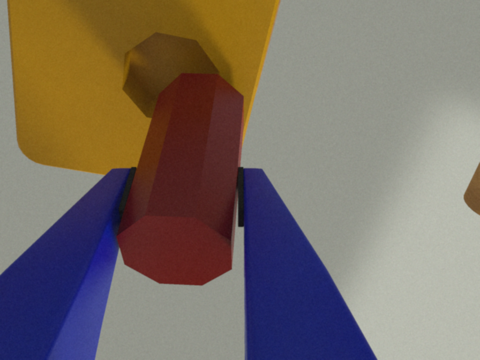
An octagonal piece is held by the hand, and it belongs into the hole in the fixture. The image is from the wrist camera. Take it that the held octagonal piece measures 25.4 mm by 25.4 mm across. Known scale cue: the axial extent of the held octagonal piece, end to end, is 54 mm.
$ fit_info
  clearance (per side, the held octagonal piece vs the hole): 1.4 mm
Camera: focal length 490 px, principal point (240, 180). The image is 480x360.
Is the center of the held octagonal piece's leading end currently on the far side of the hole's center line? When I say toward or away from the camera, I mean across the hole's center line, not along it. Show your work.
Tip at (202, 109), hole at (170, 80)
Gap along the axis ≈ 3.9 mm
Pushed straight in, it lands at (203, 103)
Its miss has a component of 15.2 px to the far side
Scale that way ≈ 2.94 px/mm
Offset = 15.2 / 2.94 = 5.2 mm
So: yes
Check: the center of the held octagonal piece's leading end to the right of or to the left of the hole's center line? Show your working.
Tip at (202, 109), hole at (170, 80)
Gap along the axis ≈ 3.9 mm
Pushed straight in, it lands at (203, 103)
Its miss has a component of 36.5 px right
Scale that way ≈ 3.29 px/mm
Offset = 36.5 / 3.29 = 11.1 mm
So: right
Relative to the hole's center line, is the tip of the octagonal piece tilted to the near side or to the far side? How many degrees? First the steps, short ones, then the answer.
Tip at (202, 109)
50 mm back along its center line: (178, 238)
If it were straight, that would be at (188, 216)
The difference has a component of 24.7 px to the far side
At about 3.26 px/mm, that's 24.7 / 3.26 = 7.6 mm
Its rear end leans asin(7.6 / 50) = 9° that way, so its tip points to the near side
So: 9° to the near side
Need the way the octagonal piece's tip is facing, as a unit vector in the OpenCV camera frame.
[0.06, -0.70, 0.71]
